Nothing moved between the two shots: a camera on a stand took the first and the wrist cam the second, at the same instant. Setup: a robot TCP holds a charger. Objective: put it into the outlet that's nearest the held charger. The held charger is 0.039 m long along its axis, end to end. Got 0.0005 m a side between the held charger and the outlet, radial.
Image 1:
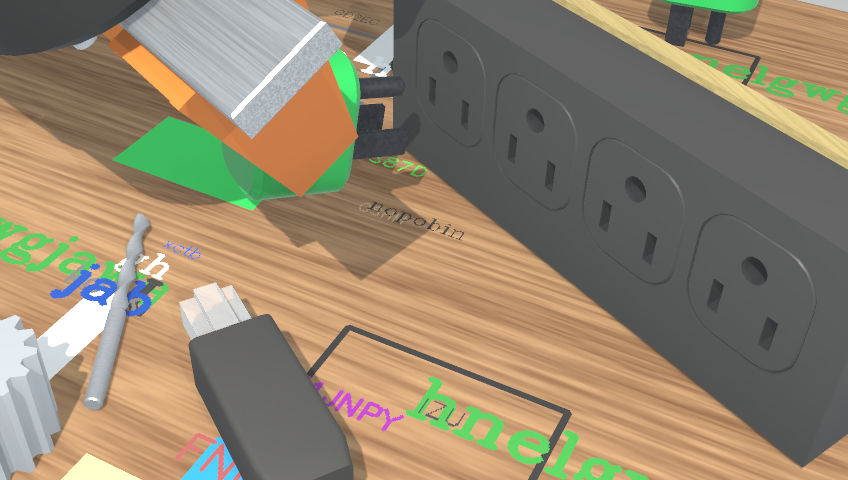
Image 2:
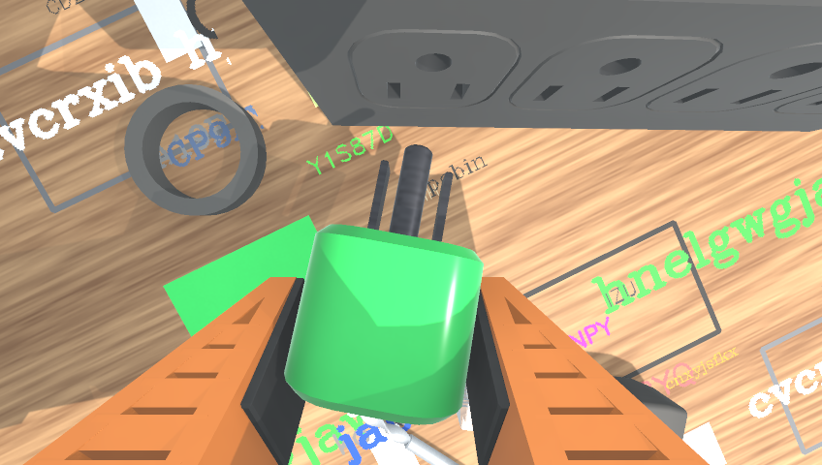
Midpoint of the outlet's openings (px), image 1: (449, 84)
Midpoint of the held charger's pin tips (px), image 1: (397, 108)
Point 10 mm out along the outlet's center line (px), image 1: (415, 97)
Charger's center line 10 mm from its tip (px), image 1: (358, 111)
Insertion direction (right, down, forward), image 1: [0.80, -0.37, 0.47]
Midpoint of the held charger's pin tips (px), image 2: (417, 161)
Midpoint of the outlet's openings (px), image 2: (429, 79)
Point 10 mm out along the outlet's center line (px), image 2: (429, 137)
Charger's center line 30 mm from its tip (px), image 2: (387, 324)
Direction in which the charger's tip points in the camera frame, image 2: [0.18, -0.98, 0.13]
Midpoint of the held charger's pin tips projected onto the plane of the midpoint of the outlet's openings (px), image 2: (417, 86)
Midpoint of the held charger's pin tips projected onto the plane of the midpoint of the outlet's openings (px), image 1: (444, 91)

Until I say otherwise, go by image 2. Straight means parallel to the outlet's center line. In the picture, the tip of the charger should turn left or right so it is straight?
left

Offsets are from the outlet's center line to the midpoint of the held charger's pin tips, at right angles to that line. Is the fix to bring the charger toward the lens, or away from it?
Toward the lens, 2.6 mm.

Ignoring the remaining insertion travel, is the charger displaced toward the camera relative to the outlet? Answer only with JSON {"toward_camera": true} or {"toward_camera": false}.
{"toward_camera": false}

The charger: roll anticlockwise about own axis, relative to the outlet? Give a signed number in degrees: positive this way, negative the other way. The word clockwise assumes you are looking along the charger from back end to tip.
+2.5

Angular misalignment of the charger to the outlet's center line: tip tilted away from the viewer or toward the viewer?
Away

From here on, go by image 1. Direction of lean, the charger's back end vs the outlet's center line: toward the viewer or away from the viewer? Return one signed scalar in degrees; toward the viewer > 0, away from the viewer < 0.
-2.3
